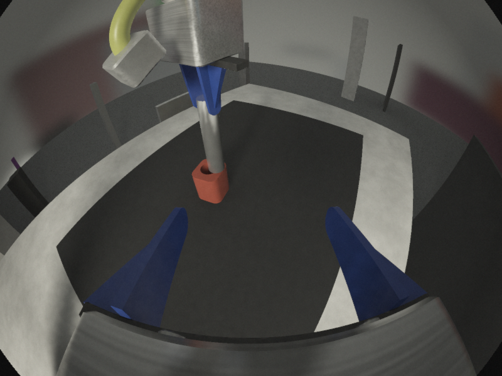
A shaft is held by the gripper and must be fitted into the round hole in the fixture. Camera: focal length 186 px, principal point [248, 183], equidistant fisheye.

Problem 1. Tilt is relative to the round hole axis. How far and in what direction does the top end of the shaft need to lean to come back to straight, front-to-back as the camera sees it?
3° away from the camera

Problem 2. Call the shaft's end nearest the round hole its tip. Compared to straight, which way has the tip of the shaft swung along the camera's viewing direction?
Away from the camera

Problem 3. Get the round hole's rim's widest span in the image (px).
18 px

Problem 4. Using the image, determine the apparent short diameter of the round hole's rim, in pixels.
12 px

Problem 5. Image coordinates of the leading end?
[216, 167]

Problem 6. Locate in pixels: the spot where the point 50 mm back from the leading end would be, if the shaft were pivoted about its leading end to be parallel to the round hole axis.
[210, 135]

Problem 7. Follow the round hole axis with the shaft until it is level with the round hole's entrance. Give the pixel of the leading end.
[217, 170]

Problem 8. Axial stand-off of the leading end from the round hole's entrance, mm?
4.7 mm

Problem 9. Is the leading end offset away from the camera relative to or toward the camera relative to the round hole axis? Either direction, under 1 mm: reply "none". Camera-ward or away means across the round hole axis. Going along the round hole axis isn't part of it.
toward

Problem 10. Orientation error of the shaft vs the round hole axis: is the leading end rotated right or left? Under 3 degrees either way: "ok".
ok

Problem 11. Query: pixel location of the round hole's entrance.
[209, 168]

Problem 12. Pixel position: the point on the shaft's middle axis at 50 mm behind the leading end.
[211, 136]

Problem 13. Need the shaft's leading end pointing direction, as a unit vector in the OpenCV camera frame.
[0.00, 0.66, 0.75]
